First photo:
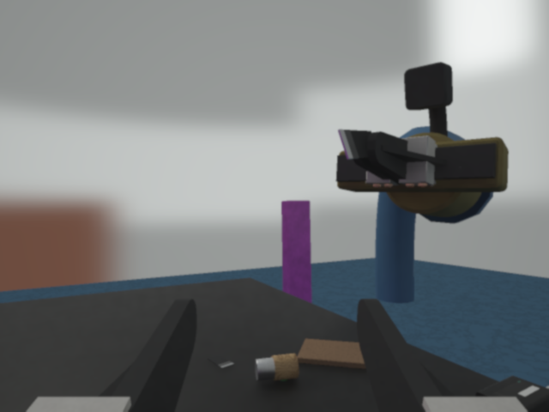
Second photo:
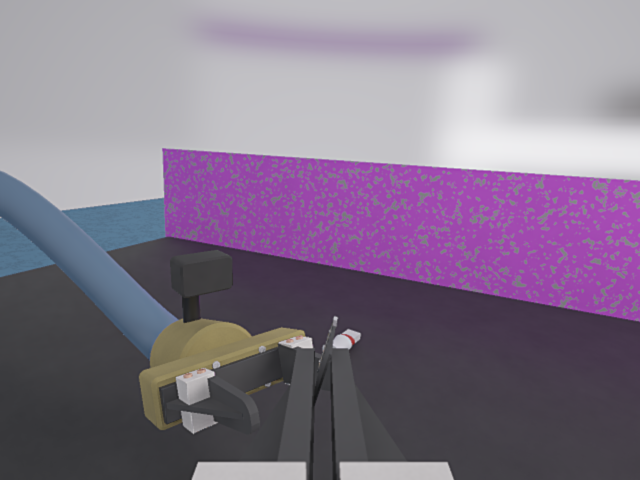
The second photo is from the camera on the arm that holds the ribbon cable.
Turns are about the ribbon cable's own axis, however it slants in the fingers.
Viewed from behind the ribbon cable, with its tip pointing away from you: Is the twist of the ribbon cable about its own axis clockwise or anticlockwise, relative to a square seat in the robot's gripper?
clockwise

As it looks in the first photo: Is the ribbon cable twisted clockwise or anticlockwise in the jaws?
anticlockwise
